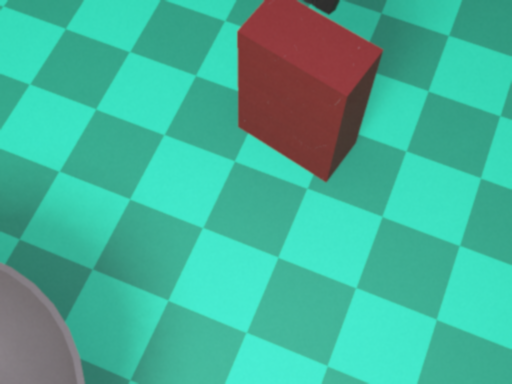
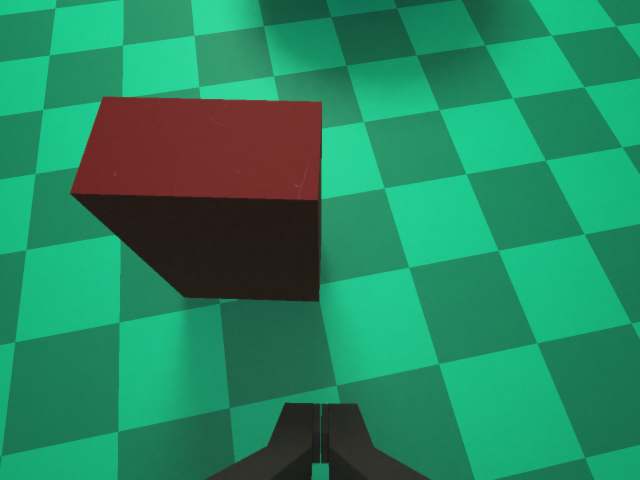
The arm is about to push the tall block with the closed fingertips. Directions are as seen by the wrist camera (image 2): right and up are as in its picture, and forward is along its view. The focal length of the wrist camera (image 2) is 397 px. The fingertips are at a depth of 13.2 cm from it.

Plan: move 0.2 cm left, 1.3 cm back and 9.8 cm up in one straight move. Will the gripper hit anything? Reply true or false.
true

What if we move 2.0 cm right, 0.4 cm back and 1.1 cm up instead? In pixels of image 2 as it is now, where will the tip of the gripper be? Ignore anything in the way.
(384, 388)

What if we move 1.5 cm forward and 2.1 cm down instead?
(320, 456)
